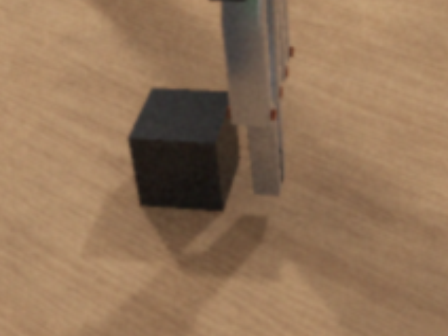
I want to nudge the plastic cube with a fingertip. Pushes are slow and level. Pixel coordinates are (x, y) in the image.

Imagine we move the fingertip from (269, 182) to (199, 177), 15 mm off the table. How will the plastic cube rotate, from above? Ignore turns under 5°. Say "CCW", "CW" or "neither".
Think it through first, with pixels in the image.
In the image, it goes mostly left.
The center of mass is at (187, 148). Projected to the push's height, it's at (188, 155).
The push's line passes below the center of mass.
Pushing left, below the center of mass, turns it clockwise.
Answer: CW
